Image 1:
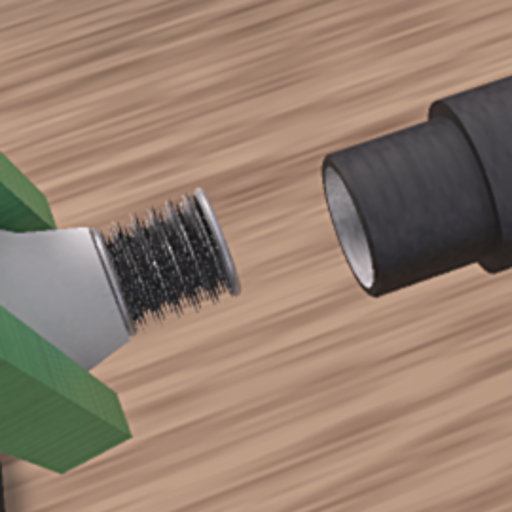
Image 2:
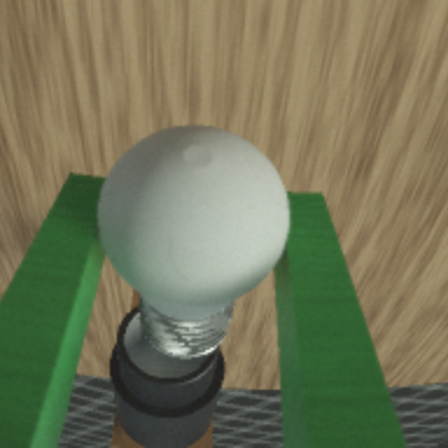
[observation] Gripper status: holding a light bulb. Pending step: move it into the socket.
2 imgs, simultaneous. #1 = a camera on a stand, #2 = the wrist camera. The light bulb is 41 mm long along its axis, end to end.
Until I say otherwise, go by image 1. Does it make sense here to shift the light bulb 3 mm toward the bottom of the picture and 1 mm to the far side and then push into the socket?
No. Swing the light bulb's tail end 2° toward the top of the picture and 4° to the near side, pivoting on its leading end. Then make that move, and push it straight in.
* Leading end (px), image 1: [221, 240]
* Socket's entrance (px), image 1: [348, 227]
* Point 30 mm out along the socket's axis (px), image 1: [107, 310]
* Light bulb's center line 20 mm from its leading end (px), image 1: [59, 302]
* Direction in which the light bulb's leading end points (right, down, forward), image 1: [0.93, -0.35, 0.12]
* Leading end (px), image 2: [184, 321]
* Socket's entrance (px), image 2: [168, 340]
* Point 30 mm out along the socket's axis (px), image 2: [171, 264]
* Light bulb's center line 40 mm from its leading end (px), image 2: [197, 159]
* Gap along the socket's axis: 15 mm
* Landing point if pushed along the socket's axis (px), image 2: [181, 353]
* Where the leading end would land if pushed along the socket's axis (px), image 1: [340, 200]
